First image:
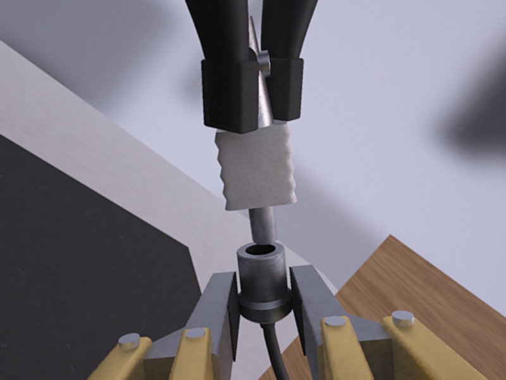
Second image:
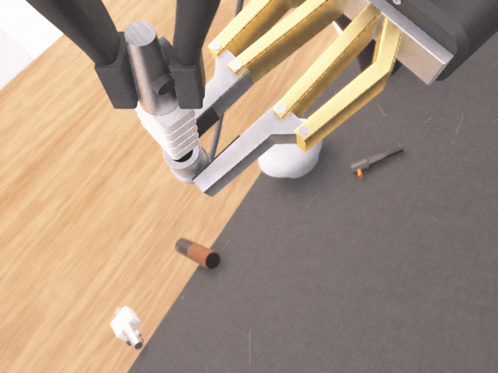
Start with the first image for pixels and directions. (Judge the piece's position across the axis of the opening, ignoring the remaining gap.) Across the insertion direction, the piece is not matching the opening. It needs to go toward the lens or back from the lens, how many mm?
Toward the lens, 1 mm.
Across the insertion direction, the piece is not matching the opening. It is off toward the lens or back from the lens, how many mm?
Back from the lens, 1 mm.
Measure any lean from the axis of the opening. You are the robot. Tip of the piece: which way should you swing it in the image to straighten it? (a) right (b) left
b
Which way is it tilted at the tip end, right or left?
right
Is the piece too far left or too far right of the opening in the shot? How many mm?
Right, 2 mm
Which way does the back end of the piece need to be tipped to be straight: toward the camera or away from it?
The back end needs to be tipped away from the camera.
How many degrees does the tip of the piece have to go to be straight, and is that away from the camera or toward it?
8°, toward the camera
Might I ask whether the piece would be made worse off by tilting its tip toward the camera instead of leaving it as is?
No
